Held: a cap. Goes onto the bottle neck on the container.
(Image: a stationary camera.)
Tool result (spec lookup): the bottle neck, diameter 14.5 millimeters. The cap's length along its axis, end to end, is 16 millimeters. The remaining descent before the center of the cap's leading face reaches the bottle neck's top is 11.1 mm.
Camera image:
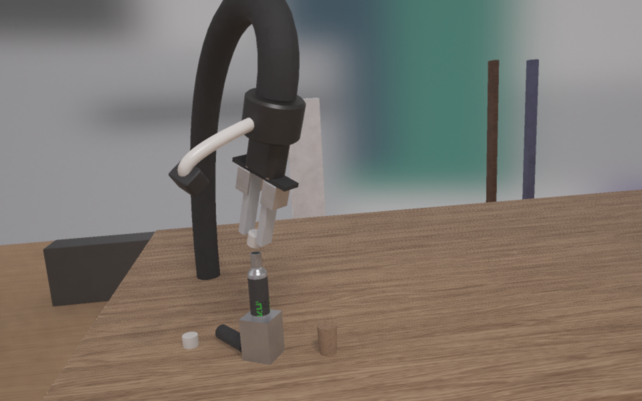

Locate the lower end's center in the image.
(255, 243)

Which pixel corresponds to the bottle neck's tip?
(255, 252)

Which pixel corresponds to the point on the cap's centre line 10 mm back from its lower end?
(256, 237)

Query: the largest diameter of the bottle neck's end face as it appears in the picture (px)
11 px

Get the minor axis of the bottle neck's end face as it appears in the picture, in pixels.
3 px

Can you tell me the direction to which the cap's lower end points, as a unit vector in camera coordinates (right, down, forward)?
[-0.19, 0.87, 0.45]

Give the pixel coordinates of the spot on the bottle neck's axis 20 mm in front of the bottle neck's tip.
(254, 237)

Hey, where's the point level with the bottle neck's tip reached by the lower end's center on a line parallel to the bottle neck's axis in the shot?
(255, 252)

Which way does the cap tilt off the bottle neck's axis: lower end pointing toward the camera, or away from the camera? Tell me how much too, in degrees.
away, 17°

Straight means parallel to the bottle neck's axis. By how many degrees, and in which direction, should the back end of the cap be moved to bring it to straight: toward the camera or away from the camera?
17°, away from the camera

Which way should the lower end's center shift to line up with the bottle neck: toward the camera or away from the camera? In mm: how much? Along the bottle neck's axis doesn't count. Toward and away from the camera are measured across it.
Can't tell exactly from this view: probably between 17.0 mm toward and 2.0 mm away. I'd look again from closer, or from another side.

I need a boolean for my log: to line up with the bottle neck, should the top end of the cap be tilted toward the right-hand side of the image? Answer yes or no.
no
